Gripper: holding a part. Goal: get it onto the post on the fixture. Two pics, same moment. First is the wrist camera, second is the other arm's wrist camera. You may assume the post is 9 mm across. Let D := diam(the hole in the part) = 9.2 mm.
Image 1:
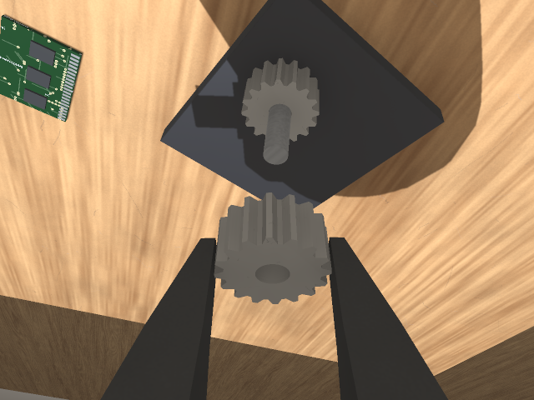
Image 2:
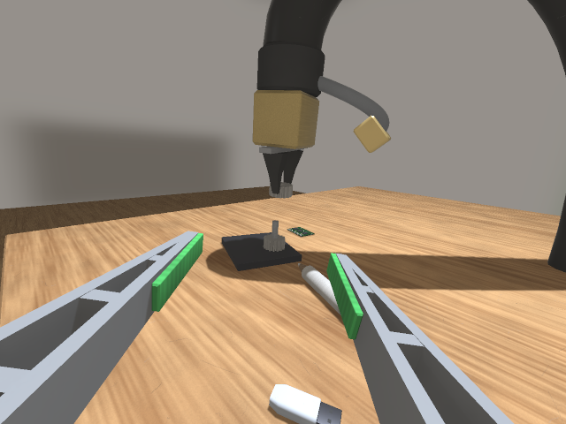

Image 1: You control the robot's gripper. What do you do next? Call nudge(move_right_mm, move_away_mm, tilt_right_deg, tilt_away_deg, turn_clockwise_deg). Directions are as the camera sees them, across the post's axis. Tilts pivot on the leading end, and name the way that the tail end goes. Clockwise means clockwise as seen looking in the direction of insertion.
nudge(-1.4, 6.2, -4, 3, 0)
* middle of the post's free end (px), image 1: [275, 155]
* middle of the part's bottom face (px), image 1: [272, 230]
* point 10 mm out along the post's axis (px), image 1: [273, 175]
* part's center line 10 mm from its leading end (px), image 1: [272, 258]
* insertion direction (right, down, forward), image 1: [0.09, -0.75, 0.65]
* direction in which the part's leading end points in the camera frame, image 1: [0.00, -0.72, 0.69]
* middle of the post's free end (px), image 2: [275, 221]
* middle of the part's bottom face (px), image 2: [280, 195]
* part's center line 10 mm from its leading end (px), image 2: [281, 188]
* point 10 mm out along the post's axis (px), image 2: [275, 214]
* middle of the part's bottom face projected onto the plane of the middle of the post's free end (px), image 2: [278, 222]
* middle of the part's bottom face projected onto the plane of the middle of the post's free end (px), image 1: [280, 143]
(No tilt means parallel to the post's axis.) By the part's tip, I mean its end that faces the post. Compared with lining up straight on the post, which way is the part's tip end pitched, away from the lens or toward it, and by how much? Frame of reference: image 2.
Away from the lens, 5°
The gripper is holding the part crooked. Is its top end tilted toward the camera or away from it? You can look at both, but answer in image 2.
toward
